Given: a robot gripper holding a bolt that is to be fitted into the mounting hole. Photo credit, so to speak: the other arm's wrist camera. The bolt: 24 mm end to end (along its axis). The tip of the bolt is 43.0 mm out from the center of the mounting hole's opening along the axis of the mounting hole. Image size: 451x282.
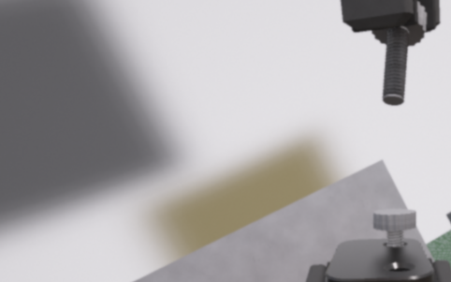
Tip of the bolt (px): (393, 101)
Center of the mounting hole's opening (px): (399, 266)
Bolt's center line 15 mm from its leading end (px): (397, 47)
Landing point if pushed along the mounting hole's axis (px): (397, 263)
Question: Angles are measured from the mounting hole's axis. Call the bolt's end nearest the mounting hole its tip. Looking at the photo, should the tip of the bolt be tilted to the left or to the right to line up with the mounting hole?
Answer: To the right.
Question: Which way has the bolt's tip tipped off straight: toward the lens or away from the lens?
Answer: Toward the lens, by 18°.
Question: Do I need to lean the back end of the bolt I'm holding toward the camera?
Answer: Yes.
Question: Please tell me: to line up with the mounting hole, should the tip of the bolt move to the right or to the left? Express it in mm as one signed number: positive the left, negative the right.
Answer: -0.6
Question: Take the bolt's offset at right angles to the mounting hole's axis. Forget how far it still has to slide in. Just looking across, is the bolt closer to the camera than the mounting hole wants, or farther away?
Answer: farther away
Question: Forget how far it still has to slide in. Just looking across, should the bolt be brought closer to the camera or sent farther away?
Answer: closer
